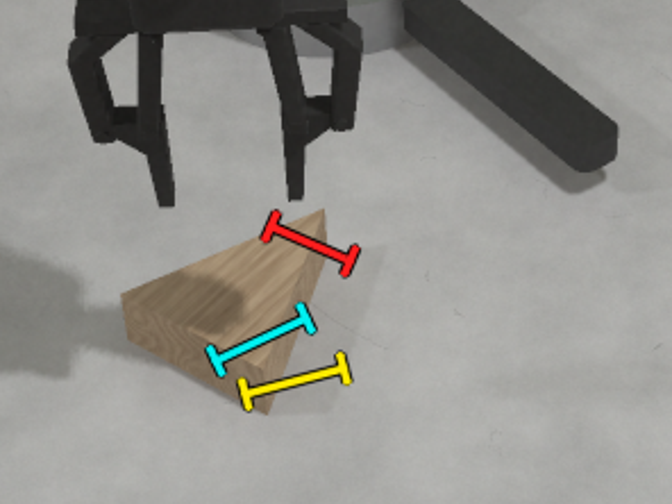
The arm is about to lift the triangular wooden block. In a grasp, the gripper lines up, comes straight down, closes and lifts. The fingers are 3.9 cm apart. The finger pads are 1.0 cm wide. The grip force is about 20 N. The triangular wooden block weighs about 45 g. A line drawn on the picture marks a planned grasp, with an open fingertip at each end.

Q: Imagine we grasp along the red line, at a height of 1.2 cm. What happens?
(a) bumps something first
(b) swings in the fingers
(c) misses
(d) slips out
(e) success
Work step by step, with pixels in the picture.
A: Open fingertips: [270, 226] and [350, 260]
Way in: clear.
The fingers overlap it by 1.3 cm from their tips.
Width at the pads: 1.1 cm
Once gripped, the pads press on it about 25° from head-on.
Weight: about 45 g
Center of mass: [239, 311], 4.7 cm horizontally from the middle of where it's gripped
The pads can hold that.
Answer: e
